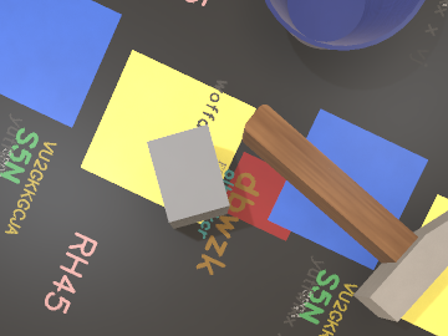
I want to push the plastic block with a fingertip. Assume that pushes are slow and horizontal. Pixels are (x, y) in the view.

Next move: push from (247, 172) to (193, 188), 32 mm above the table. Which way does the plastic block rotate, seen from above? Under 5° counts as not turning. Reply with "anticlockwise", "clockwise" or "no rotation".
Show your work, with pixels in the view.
In the view, it goes mostly left.
The center of mass is at (189, 180). Projected to the push's height, it's at (188, 175).
The push's line passes below the center of mass.
Pushing left, below the center of mass, turns it clockwise.
Answer: clockwise
